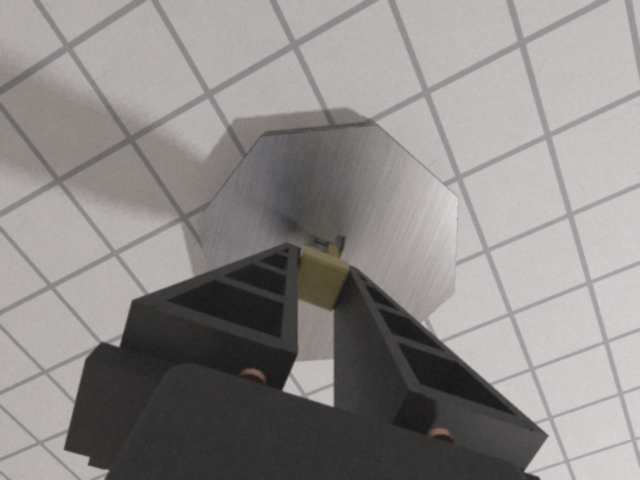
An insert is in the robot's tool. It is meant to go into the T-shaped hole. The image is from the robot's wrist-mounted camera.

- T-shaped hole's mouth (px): (327, 247)
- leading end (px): (320, 254)
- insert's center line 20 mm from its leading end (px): (318, 269)
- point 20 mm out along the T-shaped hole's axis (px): (328, 267)
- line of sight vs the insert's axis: 17°
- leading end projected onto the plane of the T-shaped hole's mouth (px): (320, 254)

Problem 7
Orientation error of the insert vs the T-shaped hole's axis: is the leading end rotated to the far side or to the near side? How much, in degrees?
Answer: far side, 8°

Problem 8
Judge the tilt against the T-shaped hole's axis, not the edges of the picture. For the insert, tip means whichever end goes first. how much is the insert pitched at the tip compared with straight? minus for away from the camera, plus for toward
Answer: -8°

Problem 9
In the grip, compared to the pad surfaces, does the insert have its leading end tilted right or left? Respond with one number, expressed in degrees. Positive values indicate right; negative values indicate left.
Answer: 3

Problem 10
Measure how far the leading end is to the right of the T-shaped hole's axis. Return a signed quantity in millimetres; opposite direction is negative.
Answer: -3.5

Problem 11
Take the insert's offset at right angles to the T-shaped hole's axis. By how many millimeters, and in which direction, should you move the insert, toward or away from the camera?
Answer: 3.3 mm toward the camera
